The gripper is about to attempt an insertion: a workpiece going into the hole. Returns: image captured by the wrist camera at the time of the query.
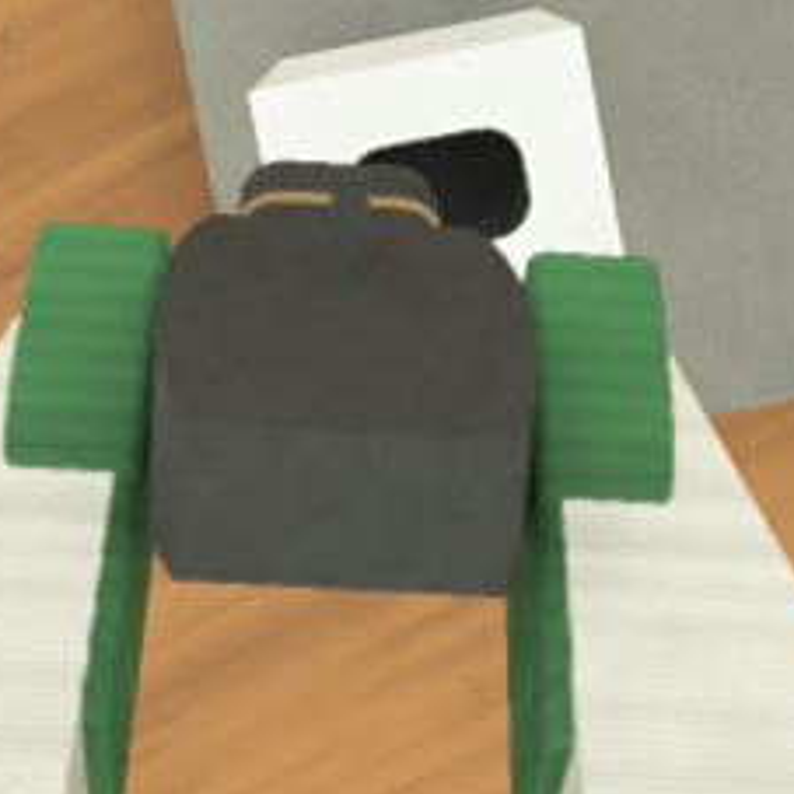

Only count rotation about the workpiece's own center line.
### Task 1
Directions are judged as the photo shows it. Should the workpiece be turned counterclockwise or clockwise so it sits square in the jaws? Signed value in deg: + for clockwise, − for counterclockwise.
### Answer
0
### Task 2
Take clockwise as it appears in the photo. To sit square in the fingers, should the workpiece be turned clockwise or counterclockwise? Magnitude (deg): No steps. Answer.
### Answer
0°
